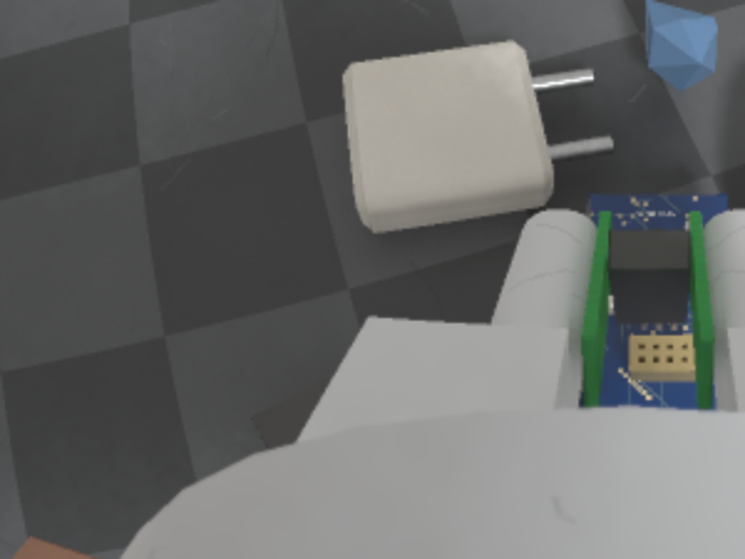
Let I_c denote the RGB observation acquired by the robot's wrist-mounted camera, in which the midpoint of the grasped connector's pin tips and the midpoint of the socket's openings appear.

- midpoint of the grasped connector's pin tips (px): (651,320)
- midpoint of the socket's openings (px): (663,352)
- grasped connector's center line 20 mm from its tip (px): (650,282)
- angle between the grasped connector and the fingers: 48°

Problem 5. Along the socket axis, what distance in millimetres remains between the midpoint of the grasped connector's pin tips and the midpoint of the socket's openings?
Unclear from nearly end-on: about 8 to 25 mm. A look from the side would help.
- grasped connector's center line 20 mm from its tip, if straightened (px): (650,282)
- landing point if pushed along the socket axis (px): (652,342)

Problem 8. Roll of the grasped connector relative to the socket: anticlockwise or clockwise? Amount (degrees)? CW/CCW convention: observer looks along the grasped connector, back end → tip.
0°

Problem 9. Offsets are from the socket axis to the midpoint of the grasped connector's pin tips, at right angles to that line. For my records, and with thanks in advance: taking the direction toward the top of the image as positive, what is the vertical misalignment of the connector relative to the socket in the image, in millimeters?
+2.0 mm
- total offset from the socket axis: 2.8 mm
